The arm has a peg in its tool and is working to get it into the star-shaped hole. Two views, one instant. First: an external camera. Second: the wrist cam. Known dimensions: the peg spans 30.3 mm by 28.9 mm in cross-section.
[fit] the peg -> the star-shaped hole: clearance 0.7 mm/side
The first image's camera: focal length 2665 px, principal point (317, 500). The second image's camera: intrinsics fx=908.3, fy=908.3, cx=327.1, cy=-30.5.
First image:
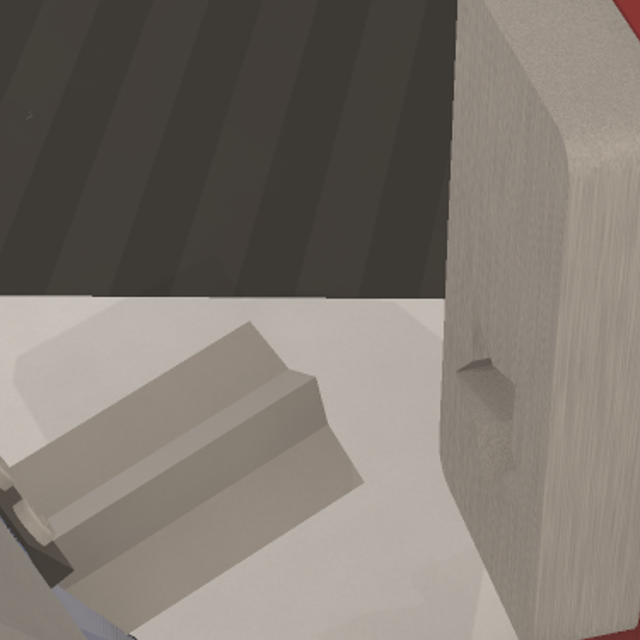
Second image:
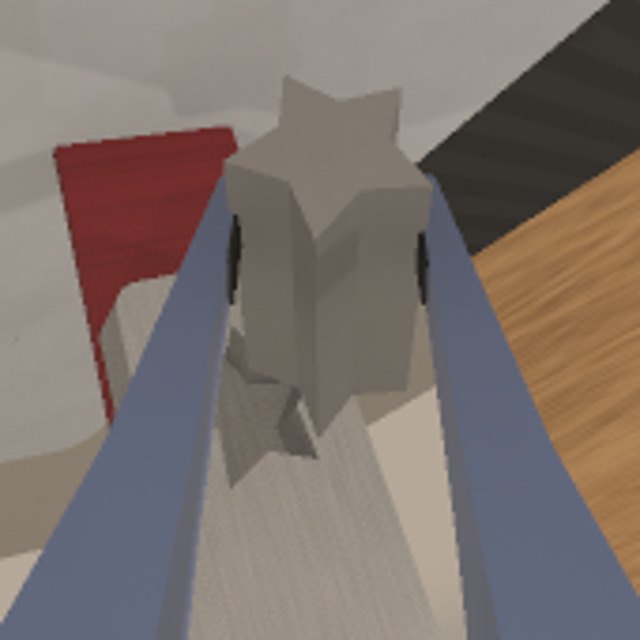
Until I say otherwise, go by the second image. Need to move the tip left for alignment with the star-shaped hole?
Yes
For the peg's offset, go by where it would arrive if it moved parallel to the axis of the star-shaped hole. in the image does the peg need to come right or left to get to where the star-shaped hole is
left
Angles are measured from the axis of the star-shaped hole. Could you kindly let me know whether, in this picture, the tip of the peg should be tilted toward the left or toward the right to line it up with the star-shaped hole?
The tip should be tilted toward the left.
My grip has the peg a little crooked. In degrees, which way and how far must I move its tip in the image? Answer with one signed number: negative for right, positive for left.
21°
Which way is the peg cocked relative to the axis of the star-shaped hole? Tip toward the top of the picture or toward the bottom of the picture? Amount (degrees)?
4° down
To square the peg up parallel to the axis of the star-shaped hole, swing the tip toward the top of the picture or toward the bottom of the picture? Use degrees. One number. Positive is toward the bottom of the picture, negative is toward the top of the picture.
-4
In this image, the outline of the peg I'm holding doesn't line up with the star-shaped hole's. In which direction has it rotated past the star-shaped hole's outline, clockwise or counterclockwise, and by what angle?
Counterclockwise, 6°.
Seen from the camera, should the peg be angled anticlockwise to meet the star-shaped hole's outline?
No
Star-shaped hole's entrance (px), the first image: (490, 412)
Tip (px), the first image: (302, 411)
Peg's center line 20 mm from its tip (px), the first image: (193, 479)
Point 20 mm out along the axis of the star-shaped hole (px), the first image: (364, 436)
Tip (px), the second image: (330, 354)
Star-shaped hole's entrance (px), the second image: (254, 403)
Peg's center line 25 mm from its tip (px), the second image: (330, 287)
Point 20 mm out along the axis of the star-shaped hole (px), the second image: (286, 368)
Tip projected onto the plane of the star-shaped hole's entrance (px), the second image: (283, 404)
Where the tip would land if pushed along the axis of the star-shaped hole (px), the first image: (478, 379)
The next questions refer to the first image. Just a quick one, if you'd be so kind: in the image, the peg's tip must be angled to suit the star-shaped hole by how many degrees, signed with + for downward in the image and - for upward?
+21°
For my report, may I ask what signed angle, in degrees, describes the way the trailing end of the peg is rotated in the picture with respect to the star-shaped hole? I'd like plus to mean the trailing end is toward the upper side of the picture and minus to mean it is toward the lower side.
-21°
